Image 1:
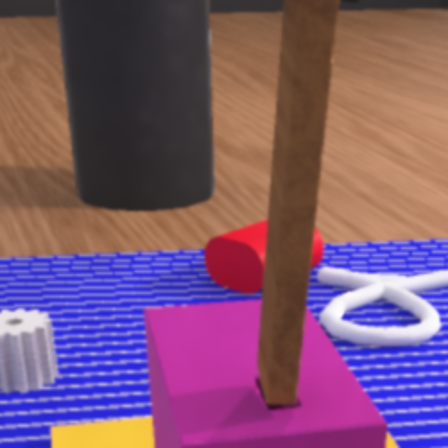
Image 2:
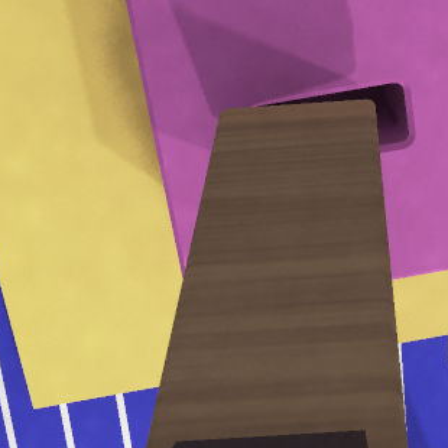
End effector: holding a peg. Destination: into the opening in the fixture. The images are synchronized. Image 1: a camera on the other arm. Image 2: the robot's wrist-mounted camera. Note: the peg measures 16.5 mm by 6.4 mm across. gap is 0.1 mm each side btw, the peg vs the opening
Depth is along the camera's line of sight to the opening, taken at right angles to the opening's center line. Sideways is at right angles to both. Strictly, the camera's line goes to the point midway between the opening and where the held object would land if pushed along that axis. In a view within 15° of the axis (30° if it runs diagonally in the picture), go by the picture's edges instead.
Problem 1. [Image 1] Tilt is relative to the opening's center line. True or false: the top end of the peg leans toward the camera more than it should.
True

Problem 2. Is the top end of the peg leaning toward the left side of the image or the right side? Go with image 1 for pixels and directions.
Right side

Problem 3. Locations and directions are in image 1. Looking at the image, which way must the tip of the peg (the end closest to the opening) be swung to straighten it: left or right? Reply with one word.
right

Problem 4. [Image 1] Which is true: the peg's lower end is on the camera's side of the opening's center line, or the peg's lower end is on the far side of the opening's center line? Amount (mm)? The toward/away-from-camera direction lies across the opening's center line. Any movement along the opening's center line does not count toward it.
4.0 mm to the camera's side

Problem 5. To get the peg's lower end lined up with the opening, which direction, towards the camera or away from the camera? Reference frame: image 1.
Away

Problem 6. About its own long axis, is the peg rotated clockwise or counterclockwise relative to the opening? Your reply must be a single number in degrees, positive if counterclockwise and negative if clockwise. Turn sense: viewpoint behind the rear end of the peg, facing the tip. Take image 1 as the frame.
-4
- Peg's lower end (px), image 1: (276, 382)
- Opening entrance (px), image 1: (275, 390)
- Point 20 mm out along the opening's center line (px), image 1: (275, 302)
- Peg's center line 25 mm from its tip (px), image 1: (285, 272)
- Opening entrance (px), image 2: (331, 125)
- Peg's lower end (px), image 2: (299, 133)
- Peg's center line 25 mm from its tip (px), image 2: (293, 221)
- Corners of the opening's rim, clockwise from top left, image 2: (251, 108), (403, 82), (410, 141), (261, 167)
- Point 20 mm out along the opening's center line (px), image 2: (356, 176)
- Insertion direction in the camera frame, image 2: [-0.12, -0.43, 0.89]
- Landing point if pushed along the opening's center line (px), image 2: (295, 124)
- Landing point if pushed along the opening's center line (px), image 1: (276, 398)

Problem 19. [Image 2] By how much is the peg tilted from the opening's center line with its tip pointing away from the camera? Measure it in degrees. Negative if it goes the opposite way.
-1

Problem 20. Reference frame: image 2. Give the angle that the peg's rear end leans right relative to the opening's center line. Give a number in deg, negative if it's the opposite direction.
-8

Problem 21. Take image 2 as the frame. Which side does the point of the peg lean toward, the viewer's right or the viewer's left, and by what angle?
The viewer's right, 8°
